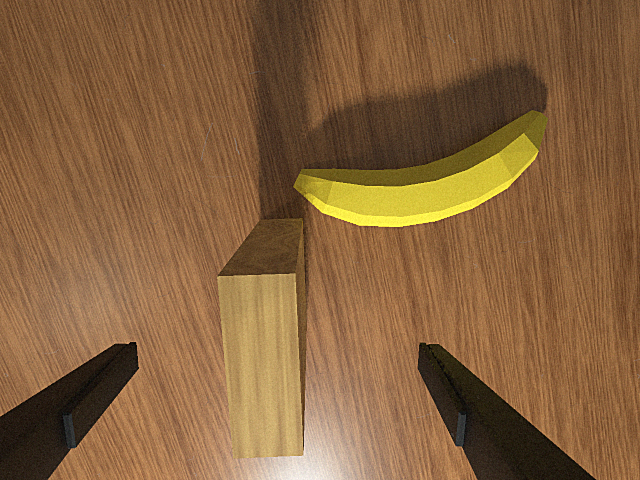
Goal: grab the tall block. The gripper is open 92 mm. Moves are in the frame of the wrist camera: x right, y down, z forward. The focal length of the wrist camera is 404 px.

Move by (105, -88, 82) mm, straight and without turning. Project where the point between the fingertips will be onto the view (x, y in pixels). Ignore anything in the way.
(492, 144)

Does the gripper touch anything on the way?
Yes
